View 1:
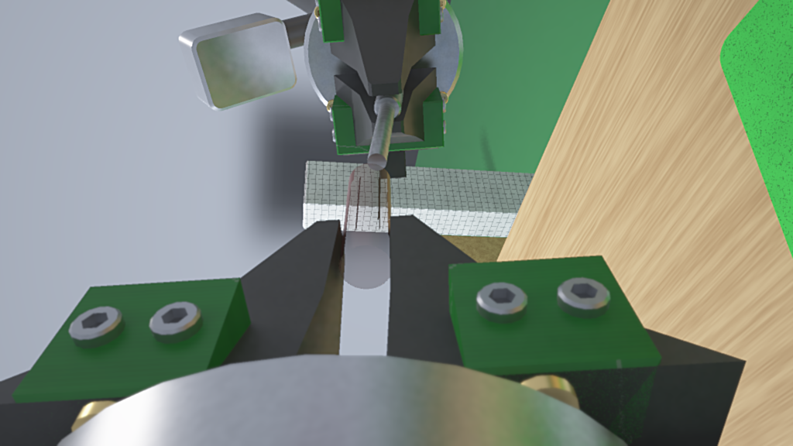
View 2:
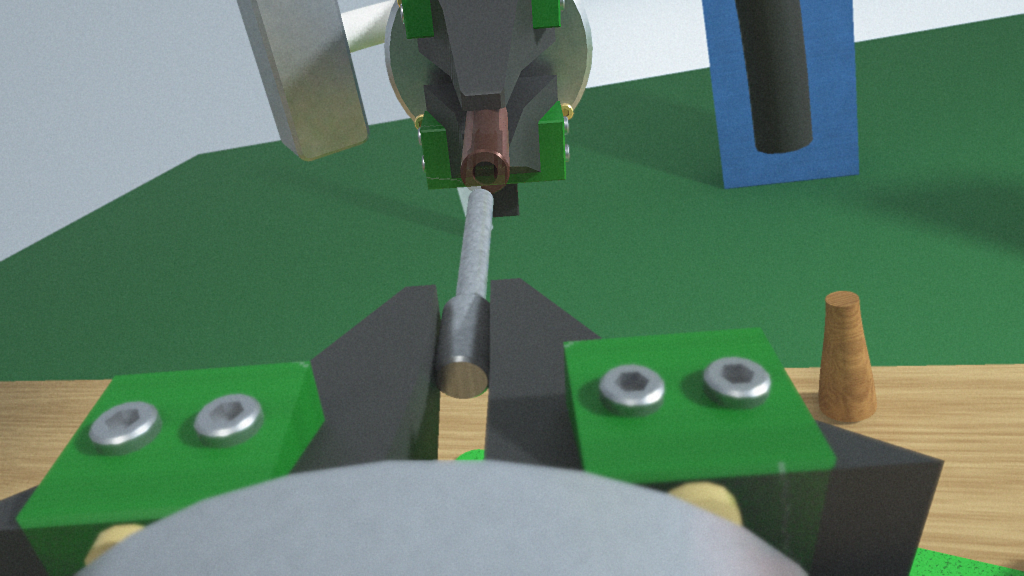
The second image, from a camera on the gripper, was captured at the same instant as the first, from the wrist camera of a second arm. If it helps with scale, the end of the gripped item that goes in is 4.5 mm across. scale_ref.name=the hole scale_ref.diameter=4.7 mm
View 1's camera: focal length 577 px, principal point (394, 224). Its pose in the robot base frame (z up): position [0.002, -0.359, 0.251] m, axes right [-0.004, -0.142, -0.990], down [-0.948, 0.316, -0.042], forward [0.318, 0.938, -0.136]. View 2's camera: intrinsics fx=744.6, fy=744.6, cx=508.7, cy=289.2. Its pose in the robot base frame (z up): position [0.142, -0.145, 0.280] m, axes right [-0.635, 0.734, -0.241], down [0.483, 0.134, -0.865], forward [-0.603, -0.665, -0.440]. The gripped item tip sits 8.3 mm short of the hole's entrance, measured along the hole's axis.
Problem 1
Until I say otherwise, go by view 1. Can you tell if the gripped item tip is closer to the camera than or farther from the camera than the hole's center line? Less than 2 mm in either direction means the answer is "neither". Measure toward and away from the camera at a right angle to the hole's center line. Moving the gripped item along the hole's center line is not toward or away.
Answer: neither
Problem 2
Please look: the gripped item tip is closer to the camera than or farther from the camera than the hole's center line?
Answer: closer
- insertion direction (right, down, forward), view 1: [0.02, 0.51, -0.86]
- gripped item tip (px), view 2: (480, 200)
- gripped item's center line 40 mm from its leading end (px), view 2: (465, 349)
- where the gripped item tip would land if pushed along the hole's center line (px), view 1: (376, 178)
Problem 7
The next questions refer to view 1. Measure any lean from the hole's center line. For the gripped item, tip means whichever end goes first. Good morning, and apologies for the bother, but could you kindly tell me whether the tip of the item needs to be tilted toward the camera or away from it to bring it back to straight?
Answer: Toward
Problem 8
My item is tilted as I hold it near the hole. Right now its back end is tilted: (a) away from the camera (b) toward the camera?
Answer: b
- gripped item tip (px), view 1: (376, 162)
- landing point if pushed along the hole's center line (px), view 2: (481, 181)
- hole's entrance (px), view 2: (485, 173)
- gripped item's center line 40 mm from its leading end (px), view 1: (389, 98)
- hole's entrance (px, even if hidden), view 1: (369, 181)
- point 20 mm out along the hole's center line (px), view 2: (483, 221)
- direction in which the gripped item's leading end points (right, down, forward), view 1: [-0.07, 0.55, -0.83]
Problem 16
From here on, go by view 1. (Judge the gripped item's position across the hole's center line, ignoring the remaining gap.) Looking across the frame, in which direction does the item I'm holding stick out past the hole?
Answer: To the right.
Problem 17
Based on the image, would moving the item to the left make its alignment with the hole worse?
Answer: No
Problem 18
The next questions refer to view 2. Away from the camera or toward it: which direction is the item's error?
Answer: Away from the camera.
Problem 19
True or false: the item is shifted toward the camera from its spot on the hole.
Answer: False
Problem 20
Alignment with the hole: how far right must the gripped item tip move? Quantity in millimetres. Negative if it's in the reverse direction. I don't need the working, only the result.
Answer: +0.5
